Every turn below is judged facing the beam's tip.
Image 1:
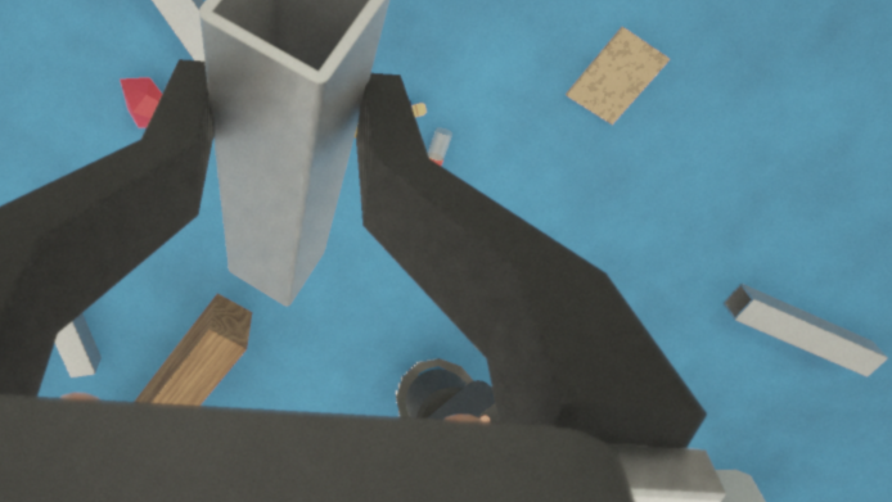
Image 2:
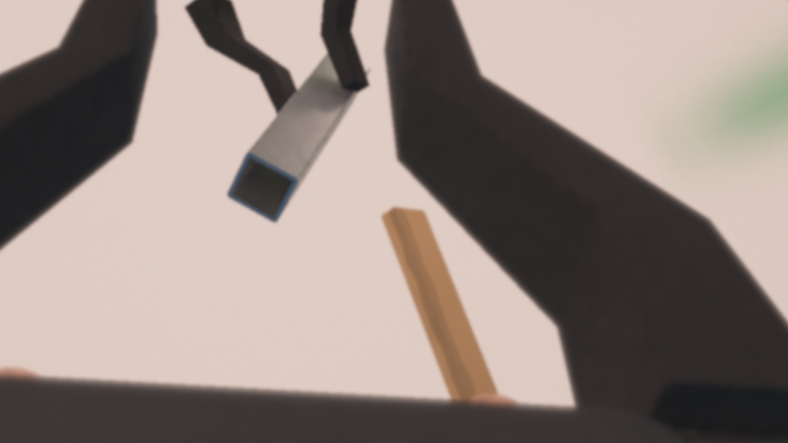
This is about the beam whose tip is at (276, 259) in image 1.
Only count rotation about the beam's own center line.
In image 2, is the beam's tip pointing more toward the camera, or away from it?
toward

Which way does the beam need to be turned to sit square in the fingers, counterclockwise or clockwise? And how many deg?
clockwise, 29 degrees
